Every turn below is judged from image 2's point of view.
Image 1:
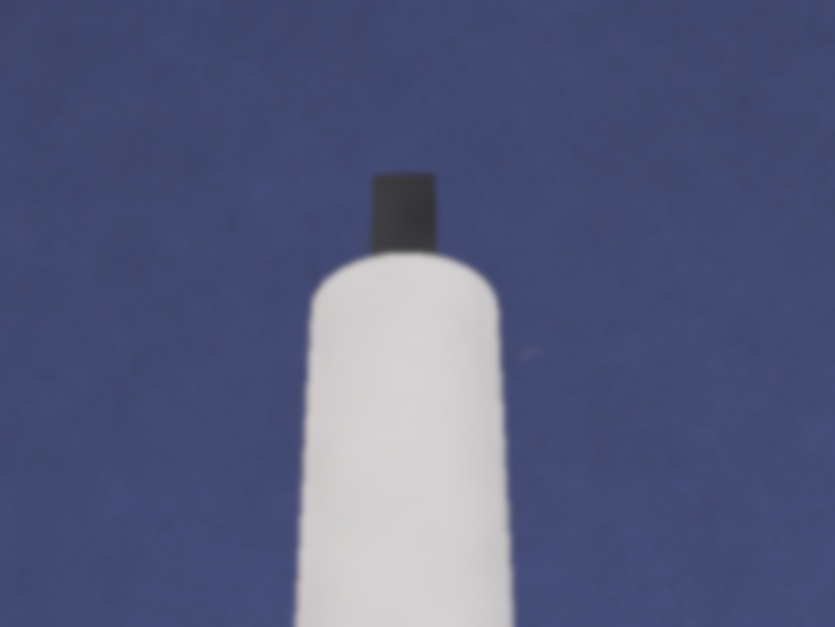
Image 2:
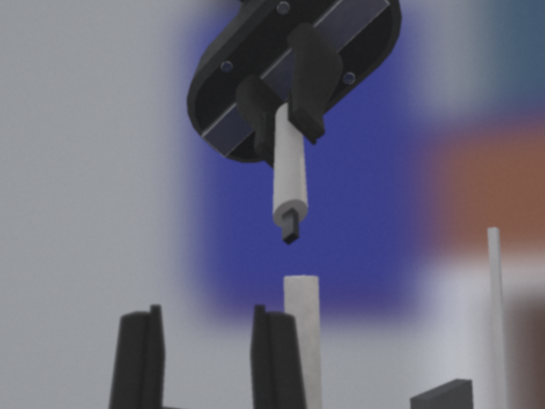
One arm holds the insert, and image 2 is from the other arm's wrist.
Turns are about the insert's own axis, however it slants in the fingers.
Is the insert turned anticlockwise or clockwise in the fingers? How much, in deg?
2° clockwise
